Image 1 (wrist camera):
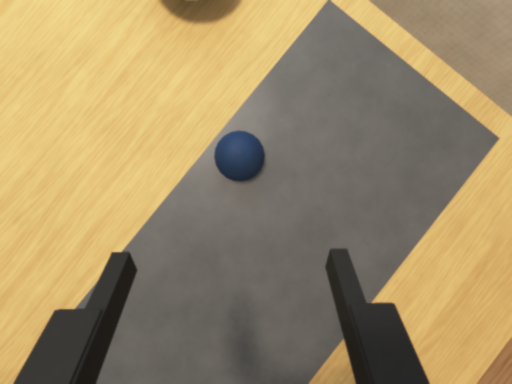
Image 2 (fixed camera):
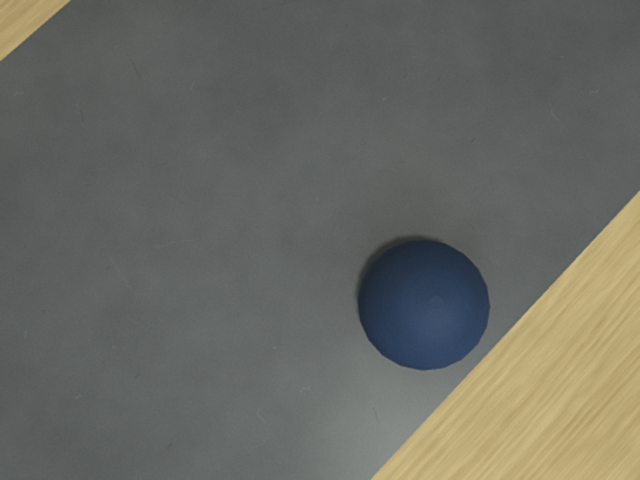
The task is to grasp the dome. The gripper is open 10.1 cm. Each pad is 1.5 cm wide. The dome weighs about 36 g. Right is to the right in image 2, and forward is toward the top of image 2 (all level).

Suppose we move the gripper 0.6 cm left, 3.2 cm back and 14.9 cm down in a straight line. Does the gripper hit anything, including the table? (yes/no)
no
